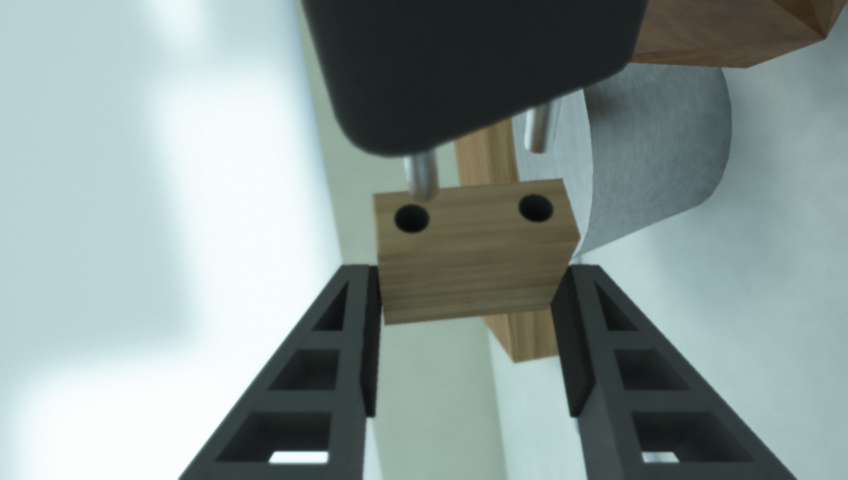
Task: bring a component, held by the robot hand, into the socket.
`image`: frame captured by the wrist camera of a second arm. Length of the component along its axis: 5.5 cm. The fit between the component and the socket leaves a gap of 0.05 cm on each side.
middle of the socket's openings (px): (474, 213)

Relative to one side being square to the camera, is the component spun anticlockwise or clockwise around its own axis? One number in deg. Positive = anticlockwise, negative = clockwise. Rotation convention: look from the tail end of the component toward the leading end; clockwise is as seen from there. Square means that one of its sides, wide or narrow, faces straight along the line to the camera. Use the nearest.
29
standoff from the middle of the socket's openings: 4.9 mm
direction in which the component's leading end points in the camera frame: [0.08, 0.53, 0.84]
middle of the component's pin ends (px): (482, 168)

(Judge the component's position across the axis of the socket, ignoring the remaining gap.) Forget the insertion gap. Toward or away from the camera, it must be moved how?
Toward the camera

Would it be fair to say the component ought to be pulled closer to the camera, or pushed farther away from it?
pulled
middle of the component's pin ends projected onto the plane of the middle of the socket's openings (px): (479, 189)

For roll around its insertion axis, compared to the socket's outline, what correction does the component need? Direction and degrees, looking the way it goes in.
Clockwise 18°

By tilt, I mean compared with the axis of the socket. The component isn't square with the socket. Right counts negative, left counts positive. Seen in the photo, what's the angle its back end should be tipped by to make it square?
-5°
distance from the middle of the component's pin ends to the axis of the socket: 4.8 mm
